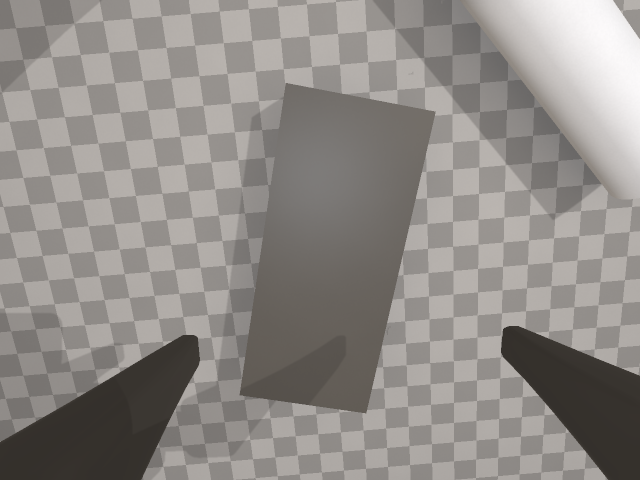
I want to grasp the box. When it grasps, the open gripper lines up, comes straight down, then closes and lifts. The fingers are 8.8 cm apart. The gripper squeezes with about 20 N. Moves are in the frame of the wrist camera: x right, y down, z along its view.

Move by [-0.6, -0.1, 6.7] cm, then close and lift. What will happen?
It's held firmly, and lifts cleanly.
